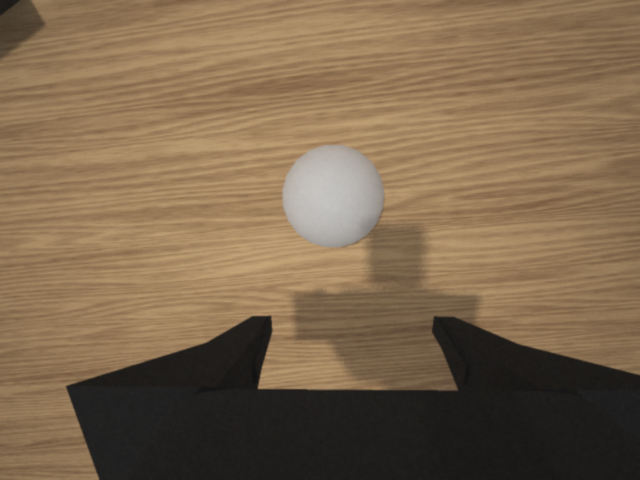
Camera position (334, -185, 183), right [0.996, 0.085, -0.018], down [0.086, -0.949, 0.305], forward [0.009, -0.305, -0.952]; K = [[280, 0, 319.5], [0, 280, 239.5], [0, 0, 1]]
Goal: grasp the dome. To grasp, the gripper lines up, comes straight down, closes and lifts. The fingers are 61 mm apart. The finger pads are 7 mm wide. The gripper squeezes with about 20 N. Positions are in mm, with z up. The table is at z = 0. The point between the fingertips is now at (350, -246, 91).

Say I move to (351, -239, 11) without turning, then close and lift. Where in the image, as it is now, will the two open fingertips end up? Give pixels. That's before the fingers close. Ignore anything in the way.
(296, 240) and (391, 240)

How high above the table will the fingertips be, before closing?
11 mm

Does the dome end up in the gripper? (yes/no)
no
